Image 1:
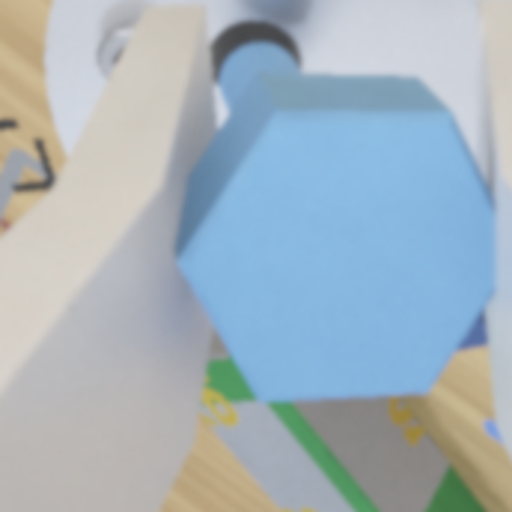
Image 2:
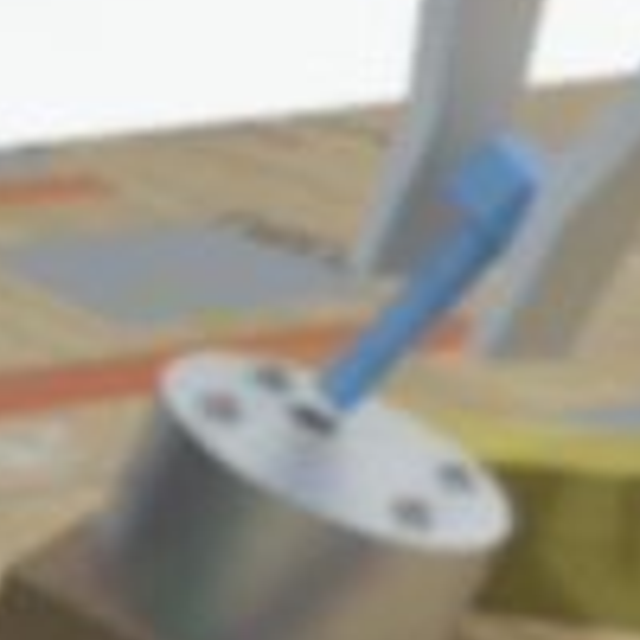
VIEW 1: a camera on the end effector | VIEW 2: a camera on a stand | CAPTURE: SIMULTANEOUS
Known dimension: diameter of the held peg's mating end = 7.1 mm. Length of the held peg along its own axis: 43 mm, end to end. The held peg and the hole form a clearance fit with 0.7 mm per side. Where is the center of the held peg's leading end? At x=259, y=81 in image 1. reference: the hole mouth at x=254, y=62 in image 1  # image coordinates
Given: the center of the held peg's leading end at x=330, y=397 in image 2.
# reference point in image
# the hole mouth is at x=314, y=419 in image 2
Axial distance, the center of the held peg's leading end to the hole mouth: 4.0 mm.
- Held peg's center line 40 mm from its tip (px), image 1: x=346, y=241
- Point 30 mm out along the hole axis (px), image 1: x=222, y=262
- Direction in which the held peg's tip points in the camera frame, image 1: [-0.32, -0.24, 0.92]
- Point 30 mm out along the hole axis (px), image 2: x=402, y=232
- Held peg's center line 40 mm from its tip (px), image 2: x=526, y=193
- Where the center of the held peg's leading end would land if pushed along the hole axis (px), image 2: x=318, y=422
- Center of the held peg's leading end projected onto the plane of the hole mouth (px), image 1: x=263, y=60
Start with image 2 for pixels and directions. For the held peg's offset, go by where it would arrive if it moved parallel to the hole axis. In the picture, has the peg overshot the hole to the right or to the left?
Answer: It has overshot to the right.
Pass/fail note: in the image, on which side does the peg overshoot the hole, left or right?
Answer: Right
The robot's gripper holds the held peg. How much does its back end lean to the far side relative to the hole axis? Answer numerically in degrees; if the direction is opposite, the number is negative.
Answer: 5
